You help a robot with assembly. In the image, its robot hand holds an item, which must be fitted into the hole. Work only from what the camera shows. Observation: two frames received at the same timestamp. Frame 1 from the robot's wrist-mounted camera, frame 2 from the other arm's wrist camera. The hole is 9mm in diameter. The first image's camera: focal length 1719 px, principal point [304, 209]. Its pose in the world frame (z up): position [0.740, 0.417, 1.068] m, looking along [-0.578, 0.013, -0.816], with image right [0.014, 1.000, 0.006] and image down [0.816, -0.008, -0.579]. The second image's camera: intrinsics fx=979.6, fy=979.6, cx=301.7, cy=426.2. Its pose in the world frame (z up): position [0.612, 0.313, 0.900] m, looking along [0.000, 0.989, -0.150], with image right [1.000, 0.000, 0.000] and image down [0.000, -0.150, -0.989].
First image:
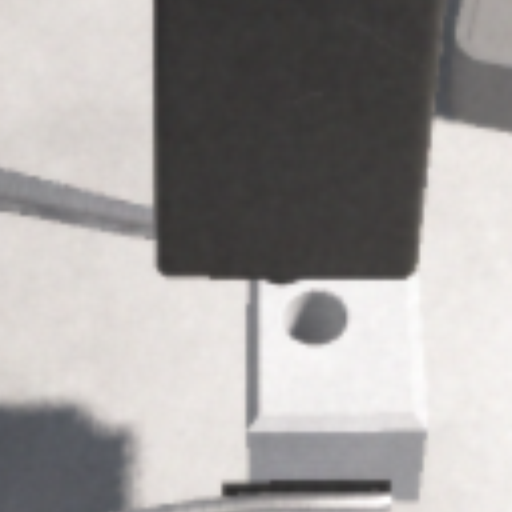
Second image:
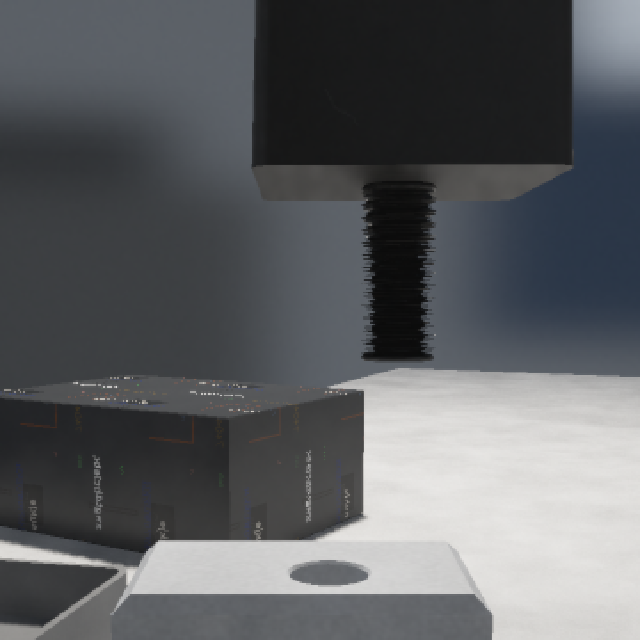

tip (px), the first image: [281, 260]
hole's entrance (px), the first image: [313, 316]
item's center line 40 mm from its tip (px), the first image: [291, 50]
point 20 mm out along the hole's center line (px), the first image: [314, 235]
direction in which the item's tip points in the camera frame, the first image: [-0.04, 0.58, 0.81]
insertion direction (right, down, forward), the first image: [0.00, 0.58, 0.82]
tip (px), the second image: [397, 360]
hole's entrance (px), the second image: [329, 572]
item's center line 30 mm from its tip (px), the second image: [400, 66]
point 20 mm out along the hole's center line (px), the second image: [329, 398]
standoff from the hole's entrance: 25 mm
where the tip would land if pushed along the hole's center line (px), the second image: [394, 584]
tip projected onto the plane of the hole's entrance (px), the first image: [283, 360]
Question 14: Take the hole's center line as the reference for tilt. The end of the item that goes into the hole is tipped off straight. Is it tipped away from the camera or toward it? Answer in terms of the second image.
toward
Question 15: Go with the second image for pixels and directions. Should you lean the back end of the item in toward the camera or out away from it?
toward
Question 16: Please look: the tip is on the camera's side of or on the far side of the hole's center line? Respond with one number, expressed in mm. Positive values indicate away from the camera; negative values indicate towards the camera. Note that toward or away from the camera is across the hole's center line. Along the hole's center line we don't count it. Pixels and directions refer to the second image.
-4
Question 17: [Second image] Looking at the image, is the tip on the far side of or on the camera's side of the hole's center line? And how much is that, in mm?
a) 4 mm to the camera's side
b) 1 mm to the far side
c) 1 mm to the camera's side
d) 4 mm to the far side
a
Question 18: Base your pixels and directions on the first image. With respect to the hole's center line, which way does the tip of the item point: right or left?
left
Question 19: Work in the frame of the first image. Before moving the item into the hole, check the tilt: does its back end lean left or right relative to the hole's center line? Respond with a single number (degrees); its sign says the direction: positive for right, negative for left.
2
